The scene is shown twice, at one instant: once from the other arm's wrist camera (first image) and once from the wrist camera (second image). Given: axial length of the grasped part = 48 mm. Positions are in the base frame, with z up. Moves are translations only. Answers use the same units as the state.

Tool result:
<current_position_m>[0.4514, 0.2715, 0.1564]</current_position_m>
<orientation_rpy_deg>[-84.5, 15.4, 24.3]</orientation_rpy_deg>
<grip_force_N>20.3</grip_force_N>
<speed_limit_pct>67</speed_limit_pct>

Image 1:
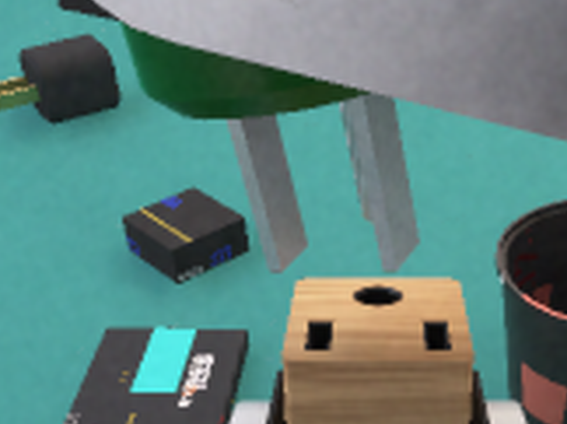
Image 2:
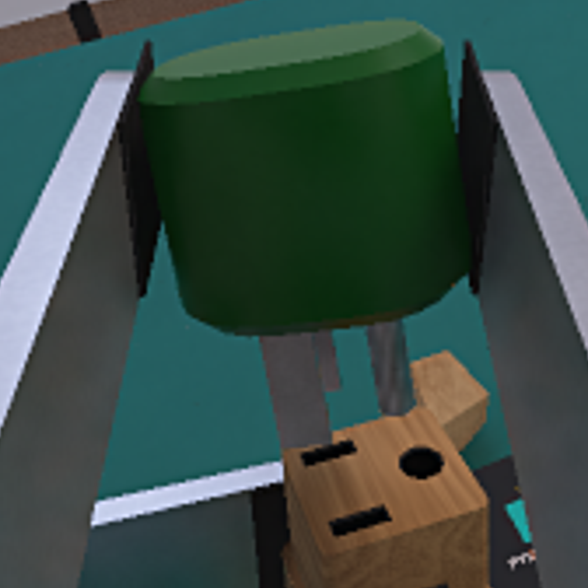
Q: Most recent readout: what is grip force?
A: 20.3 N
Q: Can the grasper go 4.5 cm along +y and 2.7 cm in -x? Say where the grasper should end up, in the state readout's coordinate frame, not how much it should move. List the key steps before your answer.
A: Now at [0.4514, 0.2715, 0.1564]
Move by [-0.0270, 0.0450, 0.0000]
x: 0.4514 - 0.0270 = 0.4244
y: 0.2715 + 0.0450 = 0.3165
z: 0.1564 + 0.0000 = 0.1564
Answer: [0.4244, 0.3165, 0.1564]
